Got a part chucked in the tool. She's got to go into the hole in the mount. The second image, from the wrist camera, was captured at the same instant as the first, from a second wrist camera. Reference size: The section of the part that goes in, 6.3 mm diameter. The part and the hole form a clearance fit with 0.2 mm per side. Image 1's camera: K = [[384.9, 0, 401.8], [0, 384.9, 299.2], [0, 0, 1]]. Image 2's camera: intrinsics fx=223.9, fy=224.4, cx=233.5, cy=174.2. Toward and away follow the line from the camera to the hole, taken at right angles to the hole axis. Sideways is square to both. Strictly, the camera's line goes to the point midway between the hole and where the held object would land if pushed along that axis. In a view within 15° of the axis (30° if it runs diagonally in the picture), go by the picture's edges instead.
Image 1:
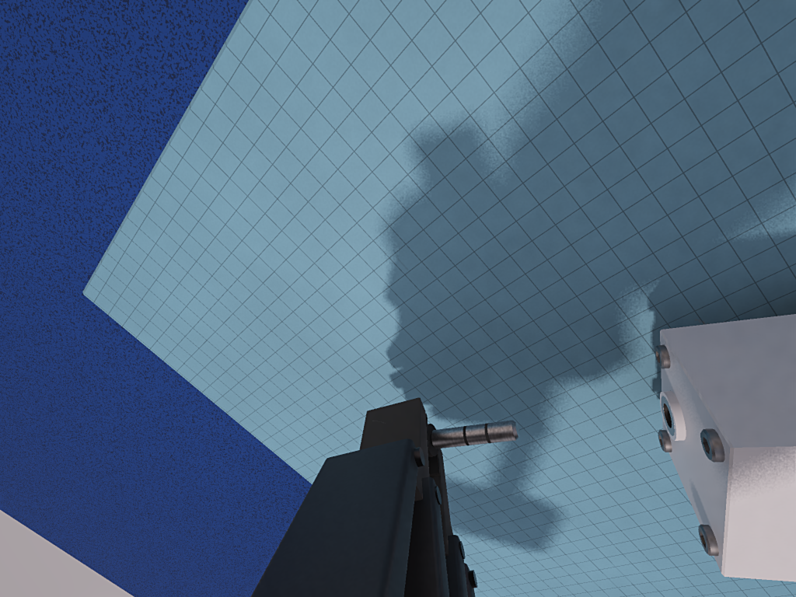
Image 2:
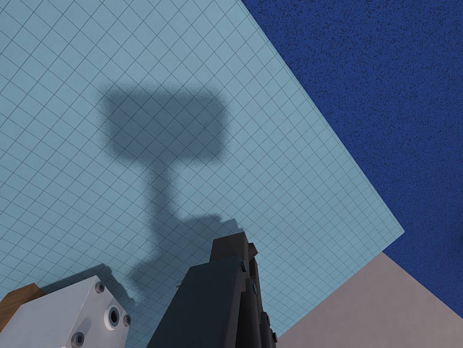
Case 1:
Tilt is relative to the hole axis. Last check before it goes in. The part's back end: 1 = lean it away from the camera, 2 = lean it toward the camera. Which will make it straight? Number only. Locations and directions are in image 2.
1

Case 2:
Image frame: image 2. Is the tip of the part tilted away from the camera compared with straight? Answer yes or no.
yes

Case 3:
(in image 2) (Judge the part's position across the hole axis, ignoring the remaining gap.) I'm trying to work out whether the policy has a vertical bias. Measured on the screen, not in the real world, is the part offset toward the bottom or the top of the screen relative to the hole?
Top

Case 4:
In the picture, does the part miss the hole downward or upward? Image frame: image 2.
It misses upward in the picture.

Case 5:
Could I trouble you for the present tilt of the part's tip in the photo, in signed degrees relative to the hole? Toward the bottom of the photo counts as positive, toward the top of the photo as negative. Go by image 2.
+5°

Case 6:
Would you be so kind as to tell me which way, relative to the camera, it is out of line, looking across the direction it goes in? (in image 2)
Toward the camera

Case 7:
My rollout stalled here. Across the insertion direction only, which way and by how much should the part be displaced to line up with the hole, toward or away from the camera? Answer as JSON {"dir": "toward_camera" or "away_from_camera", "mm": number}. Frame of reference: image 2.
{"dir": "away_from_camera", "mm": 2}
